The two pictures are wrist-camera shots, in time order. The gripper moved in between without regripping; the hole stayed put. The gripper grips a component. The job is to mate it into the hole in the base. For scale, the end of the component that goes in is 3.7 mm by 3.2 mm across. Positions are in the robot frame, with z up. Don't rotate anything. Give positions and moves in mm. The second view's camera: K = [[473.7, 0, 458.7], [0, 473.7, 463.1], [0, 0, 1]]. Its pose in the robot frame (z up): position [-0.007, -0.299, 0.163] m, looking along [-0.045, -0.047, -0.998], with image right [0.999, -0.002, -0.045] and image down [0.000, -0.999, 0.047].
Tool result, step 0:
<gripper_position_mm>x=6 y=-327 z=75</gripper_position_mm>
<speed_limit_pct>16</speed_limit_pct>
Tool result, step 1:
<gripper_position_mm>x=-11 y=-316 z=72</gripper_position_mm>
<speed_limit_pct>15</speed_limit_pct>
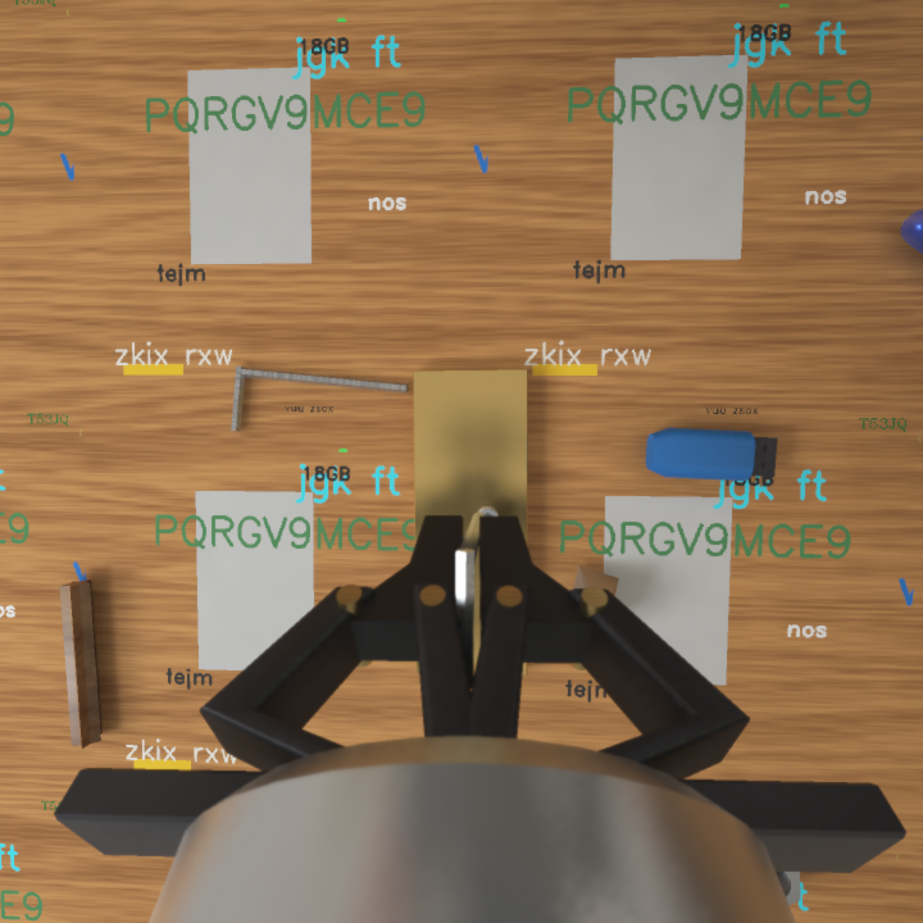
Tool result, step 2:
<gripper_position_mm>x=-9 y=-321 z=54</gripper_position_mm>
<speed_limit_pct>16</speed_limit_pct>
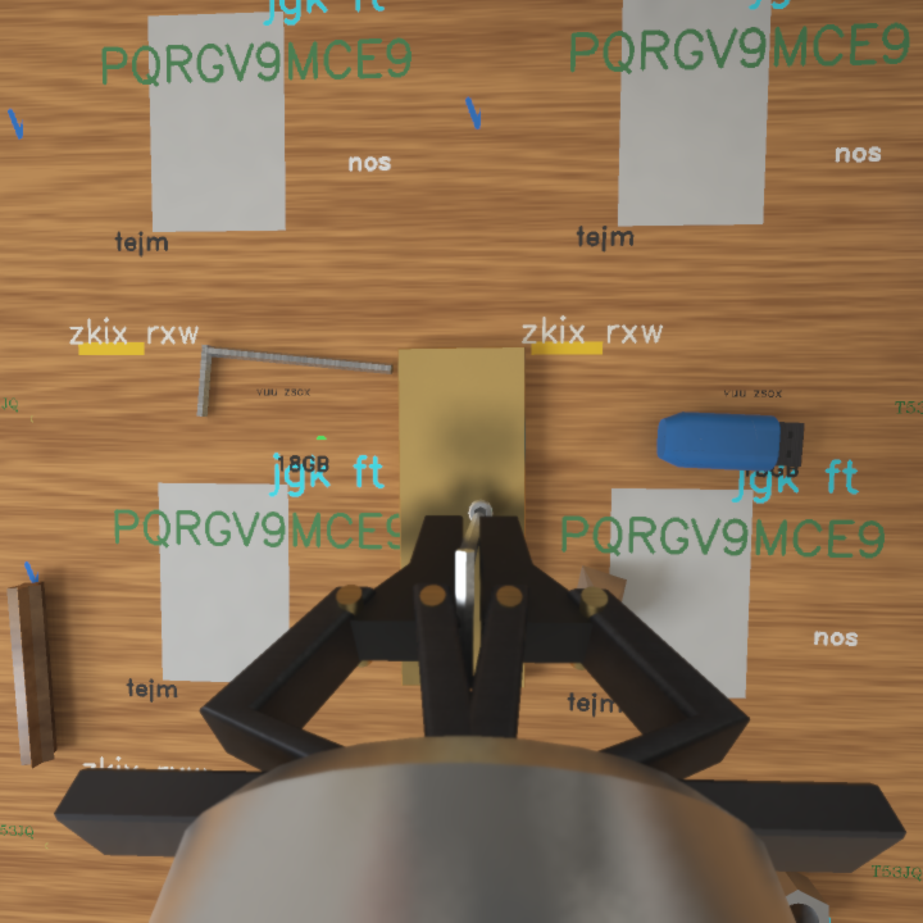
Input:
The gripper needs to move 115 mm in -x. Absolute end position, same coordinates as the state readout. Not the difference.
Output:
x=-124 y=-321 z=54

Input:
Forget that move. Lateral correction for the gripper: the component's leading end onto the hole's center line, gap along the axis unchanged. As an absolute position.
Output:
x=-8 y=-320 z=54
